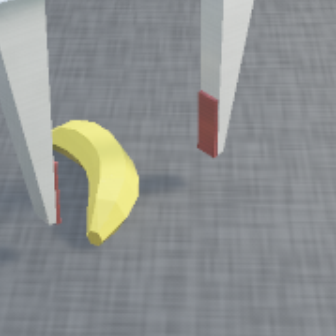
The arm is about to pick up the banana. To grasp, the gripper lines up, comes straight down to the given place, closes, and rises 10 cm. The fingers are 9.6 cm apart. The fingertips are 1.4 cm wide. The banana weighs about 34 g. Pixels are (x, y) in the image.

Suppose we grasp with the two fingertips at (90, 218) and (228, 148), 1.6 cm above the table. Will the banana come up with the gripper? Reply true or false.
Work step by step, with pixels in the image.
Way in: clear.
The fingers overlap it by 0.4 cm from their tips.
They meet a corner or a slope.
That's too steep for friction to hold.
Answer: false
